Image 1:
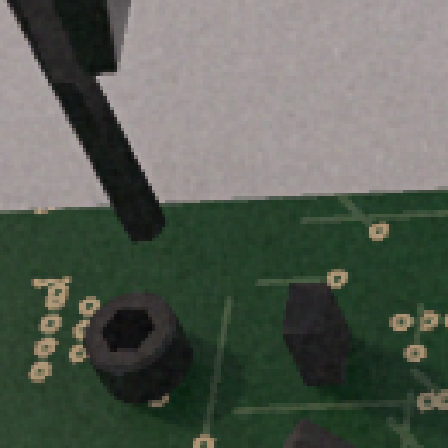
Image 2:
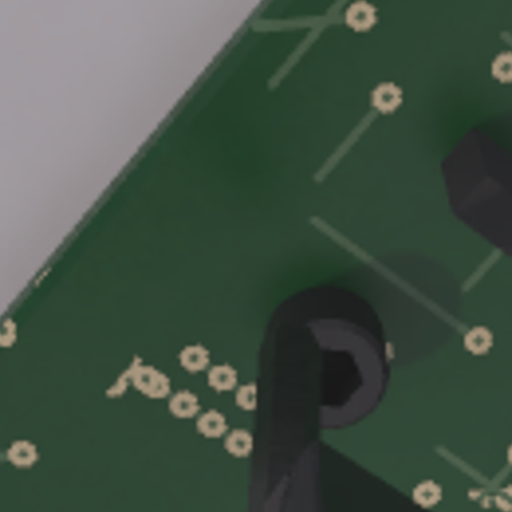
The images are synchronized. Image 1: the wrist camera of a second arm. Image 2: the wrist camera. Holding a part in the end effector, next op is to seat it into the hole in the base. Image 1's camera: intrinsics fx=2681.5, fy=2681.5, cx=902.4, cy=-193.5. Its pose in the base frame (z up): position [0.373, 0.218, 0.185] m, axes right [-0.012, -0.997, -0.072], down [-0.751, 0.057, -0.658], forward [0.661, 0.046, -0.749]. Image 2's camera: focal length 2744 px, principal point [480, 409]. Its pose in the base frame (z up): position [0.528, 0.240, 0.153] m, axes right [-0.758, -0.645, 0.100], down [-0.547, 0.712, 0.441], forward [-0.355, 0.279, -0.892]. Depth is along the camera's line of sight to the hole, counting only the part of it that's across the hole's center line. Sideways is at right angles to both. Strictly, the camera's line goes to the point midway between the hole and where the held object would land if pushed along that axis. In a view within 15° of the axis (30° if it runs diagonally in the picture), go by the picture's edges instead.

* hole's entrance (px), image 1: [127, 329]
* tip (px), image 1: [146, 226]
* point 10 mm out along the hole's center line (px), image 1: [88, 259]
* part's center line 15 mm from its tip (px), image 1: [84, 104]
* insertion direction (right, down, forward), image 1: [0.07, 0.66, 0.75]
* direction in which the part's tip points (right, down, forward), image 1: [0.10, 0.70, 0.71]
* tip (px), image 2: [291, 346]
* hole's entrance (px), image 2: [328, 377]
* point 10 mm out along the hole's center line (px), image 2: [337, 456]
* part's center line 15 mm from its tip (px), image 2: [285, 468]
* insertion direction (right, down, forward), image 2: [-0.10, -0.44, 0.89]
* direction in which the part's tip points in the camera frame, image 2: [-0.04, -0.43, 0.90]
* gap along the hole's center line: 6.4 mm
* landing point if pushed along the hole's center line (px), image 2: [286, 299]
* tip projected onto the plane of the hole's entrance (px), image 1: [169, 271]
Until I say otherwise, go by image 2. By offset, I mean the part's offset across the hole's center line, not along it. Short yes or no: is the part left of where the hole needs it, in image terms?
Yes
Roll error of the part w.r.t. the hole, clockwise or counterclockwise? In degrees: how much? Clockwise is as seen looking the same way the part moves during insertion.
counterclockwise, 5°
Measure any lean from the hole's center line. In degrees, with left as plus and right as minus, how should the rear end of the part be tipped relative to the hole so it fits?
-3°
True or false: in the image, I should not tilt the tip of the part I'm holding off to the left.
False
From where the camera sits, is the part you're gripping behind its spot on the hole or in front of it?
In front
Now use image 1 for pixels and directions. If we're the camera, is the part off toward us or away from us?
away from us
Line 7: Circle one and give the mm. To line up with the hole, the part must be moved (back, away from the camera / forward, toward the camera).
Forward, toward the camera, 2.9 mm
